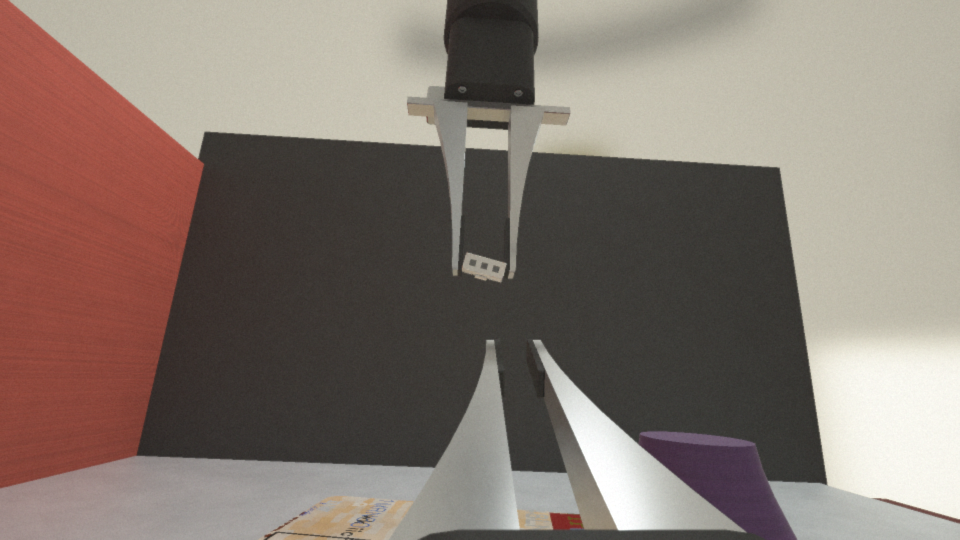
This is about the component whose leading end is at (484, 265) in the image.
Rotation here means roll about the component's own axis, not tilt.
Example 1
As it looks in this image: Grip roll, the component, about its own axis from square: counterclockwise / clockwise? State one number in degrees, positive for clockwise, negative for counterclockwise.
+12.5
